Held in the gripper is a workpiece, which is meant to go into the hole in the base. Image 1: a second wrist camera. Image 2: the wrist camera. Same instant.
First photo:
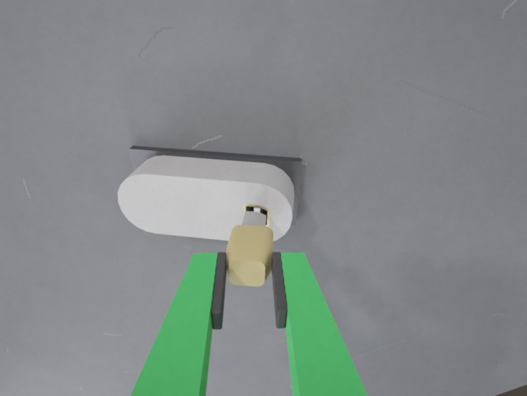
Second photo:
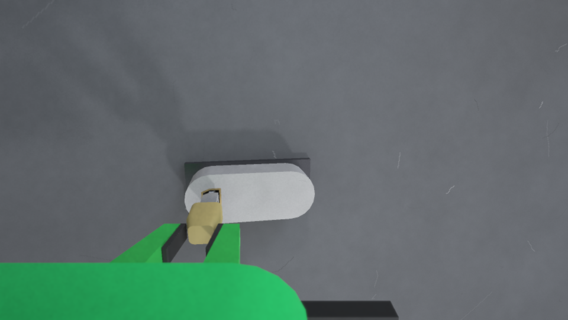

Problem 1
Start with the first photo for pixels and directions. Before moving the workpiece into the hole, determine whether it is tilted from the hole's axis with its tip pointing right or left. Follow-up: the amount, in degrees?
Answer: left, 2°

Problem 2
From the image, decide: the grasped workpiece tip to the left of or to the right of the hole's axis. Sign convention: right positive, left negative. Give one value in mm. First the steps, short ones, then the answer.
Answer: Tip at x=255, y=221, hole at x=256, y=216
Gap along the axis ≈ 2.7 mm
Pushed straight in, it lands at x=256, y=217
Its miss has a component of 0.1 px right
Scale that way ≈ 2.81 px/mm
Offset = 0.1 / 2.81 = 0.0 mm
So: 0.0

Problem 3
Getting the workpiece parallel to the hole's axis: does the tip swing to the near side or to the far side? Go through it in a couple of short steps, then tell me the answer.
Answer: If it were straight, the workpiece would be seen about 35° from end-on
It's seen about 29° from end-on
Its rear end leans 35 - 29 = 6° to the near side, so its tip points to the far side
So: near side
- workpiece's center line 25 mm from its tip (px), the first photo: x=248, y=264
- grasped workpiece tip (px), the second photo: x=211, y=200
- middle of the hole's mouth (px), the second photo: x=211, y=198
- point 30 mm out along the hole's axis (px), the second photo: x=206, y=226
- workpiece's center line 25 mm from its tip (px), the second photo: x=202, y=229
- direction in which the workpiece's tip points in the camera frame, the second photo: [-0.10, -0.34, 0.94]
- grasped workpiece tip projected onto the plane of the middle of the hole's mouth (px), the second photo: x=211, y=198
